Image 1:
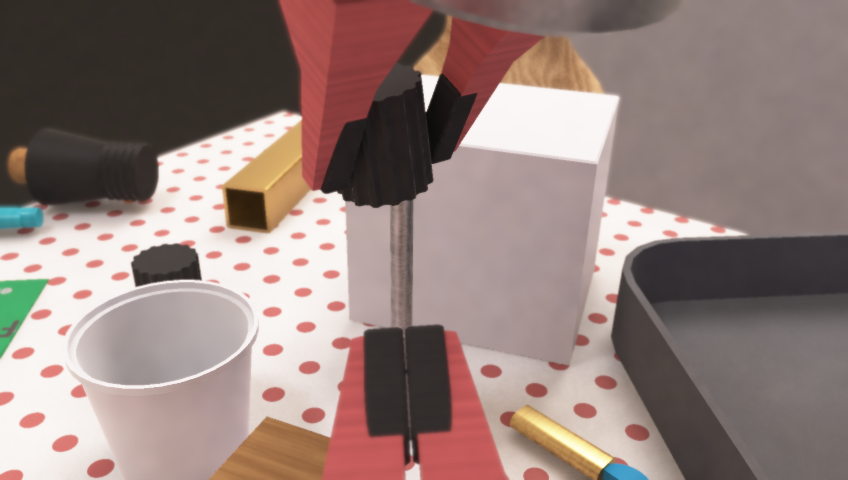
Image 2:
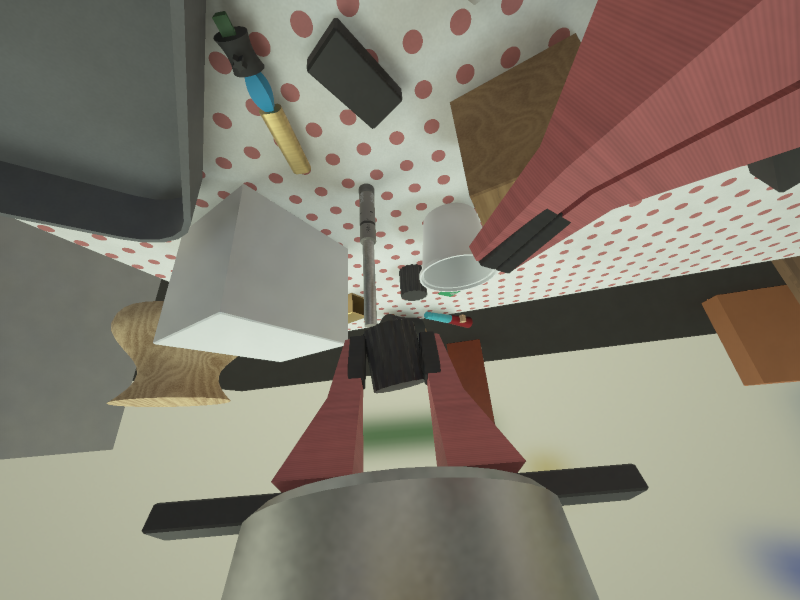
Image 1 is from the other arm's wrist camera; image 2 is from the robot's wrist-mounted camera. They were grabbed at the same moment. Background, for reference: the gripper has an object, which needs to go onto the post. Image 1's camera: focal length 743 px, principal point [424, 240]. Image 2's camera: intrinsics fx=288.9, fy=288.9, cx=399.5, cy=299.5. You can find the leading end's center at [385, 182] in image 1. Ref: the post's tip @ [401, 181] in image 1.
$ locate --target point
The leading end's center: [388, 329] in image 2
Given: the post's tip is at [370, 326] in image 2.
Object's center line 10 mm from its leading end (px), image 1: [378, 139]
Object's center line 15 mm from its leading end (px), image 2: [396, 366]
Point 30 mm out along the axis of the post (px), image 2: [373, 402]
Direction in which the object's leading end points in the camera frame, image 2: [-0.22, -0.90, 0.38]
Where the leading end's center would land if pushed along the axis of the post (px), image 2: [388, 321]
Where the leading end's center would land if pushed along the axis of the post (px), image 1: [385, 195]
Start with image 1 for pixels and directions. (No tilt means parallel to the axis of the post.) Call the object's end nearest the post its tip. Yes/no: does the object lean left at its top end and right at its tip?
yes
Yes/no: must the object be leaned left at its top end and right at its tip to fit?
no
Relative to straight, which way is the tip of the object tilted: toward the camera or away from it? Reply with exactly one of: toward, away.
away
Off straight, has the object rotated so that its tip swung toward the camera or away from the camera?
Away from the camera
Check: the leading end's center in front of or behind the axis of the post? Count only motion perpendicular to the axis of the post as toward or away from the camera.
In front
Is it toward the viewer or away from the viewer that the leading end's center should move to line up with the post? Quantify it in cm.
0.8 cm away
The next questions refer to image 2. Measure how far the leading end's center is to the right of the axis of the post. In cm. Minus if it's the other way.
0.7
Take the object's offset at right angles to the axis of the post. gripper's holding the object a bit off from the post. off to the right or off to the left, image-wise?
to the right
